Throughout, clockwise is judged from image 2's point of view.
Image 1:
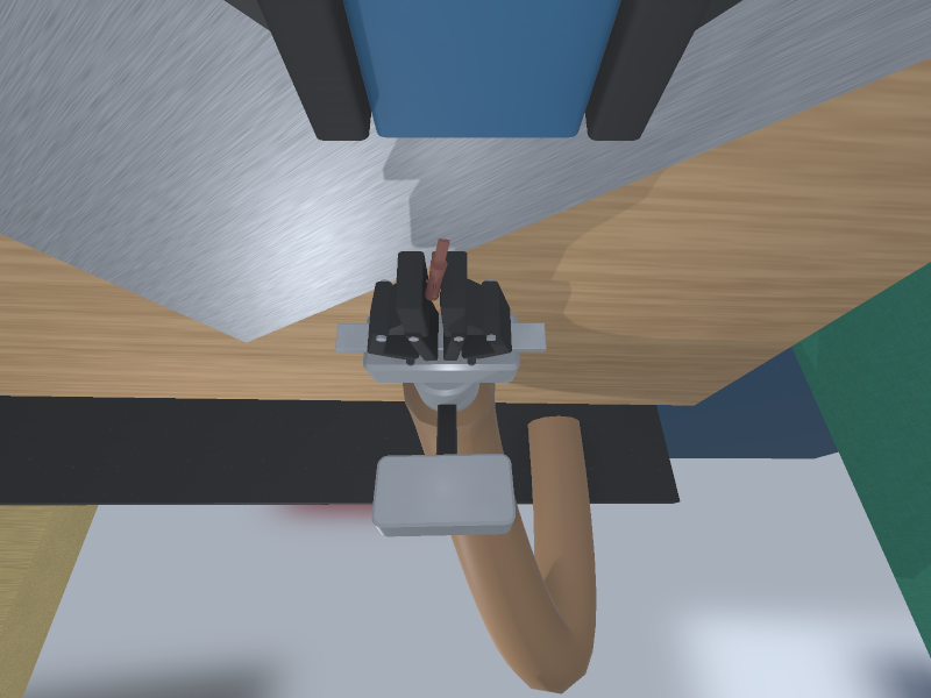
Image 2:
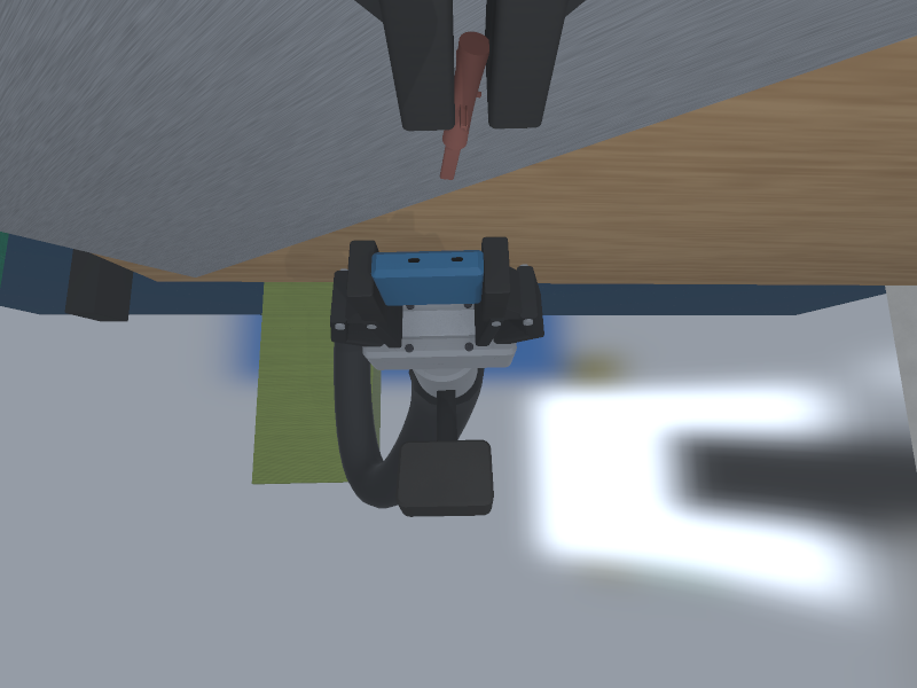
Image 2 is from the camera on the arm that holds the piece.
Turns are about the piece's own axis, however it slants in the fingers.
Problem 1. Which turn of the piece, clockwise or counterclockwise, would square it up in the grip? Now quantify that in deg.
0°
